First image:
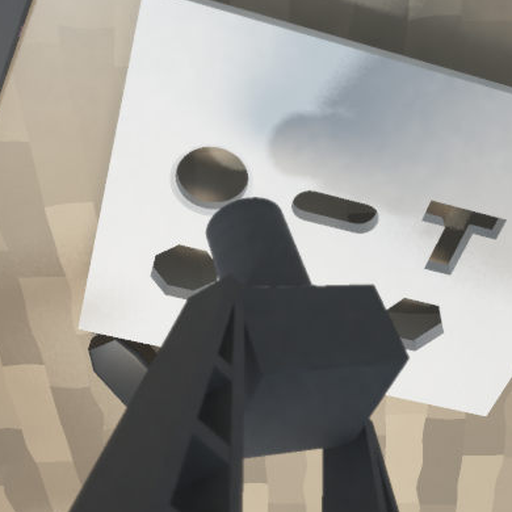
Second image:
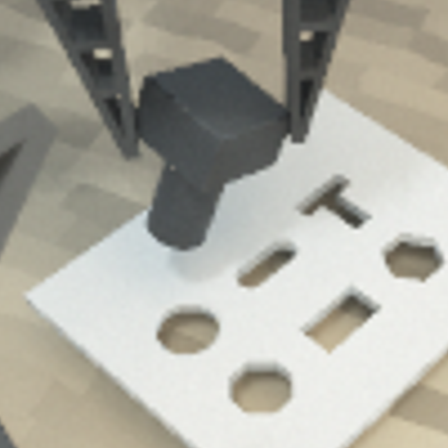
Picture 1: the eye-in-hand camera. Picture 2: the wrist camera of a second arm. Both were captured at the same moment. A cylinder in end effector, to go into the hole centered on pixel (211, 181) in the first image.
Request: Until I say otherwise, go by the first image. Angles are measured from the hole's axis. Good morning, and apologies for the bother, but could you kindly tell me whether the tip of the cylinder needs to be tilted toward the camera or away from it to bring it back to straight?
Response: Away
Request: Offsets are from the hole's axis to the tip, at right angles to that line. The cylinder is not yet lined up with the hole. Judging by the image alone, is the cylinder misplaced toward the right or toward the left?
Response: Toward the right
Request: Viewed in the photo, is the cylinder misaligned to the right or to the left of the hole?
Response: Right
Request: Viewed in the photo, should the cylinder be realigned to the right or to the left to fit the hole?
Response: Left
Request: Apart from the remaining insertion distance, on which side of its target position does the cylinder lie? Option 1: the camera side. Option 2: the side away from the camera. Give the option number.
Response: 1
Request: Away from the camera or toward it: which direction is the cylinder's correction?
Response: Away from the camera.
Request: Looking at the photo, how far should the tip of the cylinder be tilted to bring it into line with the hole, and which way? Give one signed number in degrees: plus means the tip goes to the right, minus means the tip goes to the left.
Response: 19°
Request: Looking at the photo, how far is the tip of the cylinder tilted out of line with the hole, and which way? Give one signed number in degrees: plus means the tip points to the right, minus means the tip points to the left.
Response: -19°
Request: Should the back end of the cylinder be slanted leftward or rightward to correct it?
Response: It should be slanted leftward.
